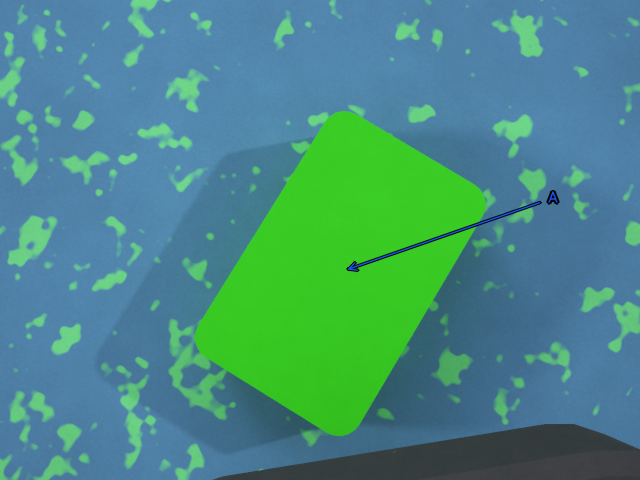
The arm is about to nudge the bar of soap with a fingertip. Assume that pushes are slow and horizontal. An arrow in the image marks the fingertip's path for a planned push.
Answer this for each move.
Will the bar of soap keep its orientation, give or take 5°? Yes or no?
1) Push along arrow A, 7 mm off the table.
No
